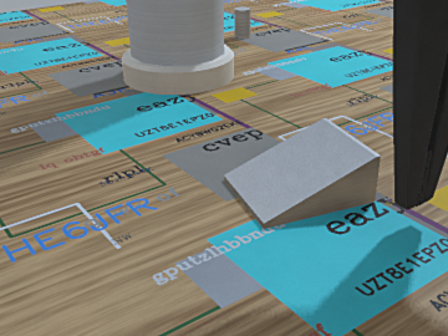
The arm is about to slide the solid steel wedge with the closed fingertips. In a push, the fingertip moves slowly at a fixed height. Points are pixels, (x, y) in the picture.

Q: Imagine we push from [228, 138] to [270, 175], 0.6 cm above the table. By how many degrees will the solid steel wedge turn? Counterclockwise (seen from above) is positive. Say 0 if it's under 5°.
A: 17
